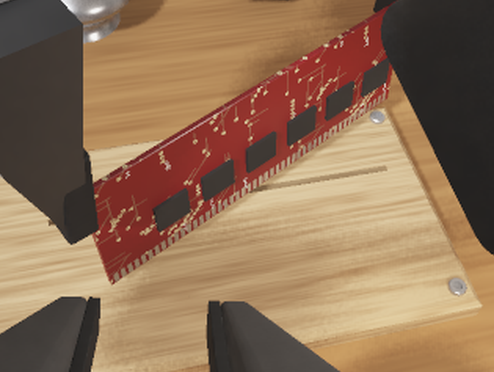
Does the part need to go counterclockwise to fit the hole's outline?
No
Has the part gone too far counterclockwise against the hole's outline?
Yes
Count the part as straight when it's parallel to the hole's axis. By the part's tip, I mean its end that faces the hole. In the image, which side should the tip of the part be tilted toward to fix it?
Left
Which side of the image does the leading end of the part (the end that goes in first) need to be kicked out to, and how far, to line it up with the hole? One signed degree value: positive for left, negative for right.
5°
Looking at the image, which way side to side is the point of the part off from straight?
Right
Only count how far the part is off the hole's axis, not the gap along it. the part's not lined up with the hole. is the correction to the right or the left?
to the left
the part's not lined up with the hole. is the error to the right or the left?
to the right
